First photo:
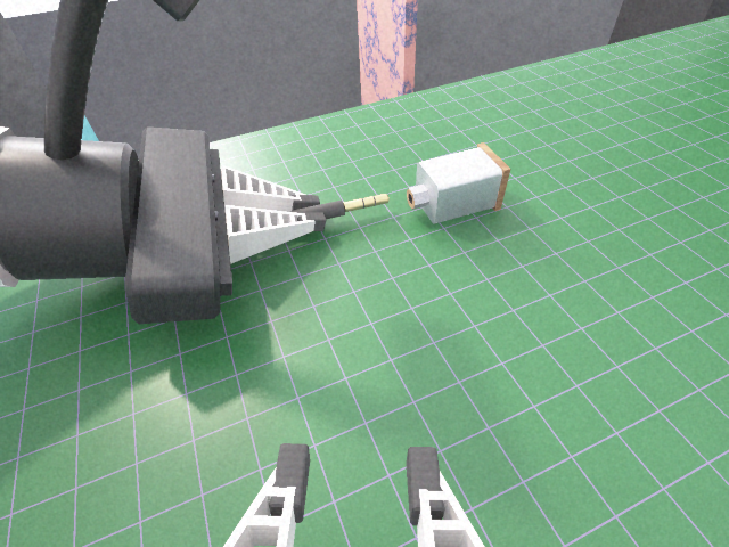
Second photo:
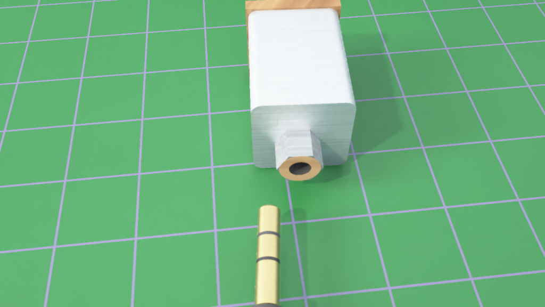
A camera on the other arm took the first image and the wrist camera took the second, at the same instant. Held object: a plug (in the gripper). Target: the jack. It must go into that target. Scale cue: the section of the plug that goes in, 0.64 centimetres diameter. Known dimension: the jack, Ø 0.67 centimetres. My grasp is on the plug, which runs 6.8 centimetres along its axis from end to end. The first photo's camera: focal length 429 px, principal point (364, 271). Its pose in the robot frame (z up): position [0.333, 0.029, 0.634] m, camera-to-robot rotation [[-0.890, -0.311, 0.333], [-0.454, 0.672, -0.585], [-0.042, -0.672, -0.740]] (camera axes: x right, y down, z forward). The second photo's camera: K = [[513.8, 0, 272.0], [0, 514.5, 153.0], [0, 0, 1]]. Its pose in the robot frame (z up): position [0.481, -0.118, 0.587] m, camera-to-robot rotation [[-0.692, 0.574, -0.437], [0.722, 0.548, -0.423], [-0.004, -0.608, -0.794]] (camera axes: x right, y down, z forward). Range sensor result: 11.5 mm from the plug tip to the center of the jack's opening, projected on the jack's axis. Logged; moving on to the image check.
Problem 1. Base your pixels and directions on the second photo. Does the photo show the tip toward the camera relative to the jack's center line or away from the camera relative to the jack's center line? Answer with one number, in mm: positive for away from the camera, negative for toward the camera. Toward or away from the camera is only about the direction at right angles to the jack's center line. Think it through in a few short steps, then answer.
The second photo: tip at (269, 208), jack at (300, 168)
The first photo: tip at (388, 198), jack at (410, 198)
Let g be the gap along the axis, d the offset away from the second photo's camera, and s the offset to the right in the second photo
s ≈ -9.7 mm
In the second photo it looks 10.5 mm out along the axis: 0.81 g + 0.58 d + 0.02 s = 10.5
In the first photo it looks -4.1 mm across the axis (down is positive): 0.79 d + 0.61 s = -4.1
Solving: g = 11.6 mm, d = 2.3 mm
Final answer: 2.3
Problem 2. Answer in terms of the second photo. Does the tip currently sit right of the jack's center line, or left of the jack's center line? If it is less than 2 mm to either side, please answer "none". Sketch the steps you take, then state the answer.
Tip at (269, 208), jack at (300, 168)
Gap along the axis ≈ 11.5 mm
Pushed straight in, it lands at (267, 175)
Its miss has a component of 32.6 px left
Scale that way ≈ 3.35 px/mm
Offset = 32.6 / 3.35 = 9.7 mm
Final answer: left
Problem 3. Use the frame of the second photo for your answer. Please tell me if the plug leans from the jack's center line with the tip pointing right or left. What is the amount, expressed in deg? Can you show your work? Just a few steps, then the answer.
Tip at (269, 208)
20 mm back along its center line: (267, 273)
If it were straight, that would be at (272, 273)
The difference has a component of 4.8 px left
At about 3.79 px/mm, that's 4.8 / 3.79 = 1.3 mm
Its rear end leans asin(1.3 / 20) = 4° that way, so its tip points right
Final answer: right, 4°
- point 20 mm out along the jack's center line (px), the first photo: (380, 206)
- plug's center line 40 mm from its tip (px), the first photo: (327, 210)
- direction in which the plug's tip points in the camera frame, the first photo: [0.96, -0.23, 0.15]
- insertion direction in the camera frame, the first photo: [0.94, -0.27, 0.19]
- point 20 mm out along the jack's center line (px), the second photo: (305, 228)
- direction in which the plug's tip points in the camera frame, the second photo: [0.02, -0.80, 0.61]
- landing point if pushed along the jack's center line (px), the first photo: (404, 193)
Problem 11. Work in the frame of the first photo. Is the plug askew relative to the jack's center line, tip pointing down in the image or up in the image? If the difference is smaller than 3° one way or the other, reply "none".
none
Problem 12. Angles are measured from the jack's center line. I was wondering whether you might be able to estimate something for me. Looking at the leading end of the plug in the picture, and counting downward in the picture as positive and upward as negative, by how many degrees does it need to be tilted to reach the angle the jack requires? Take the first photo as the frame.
-2°
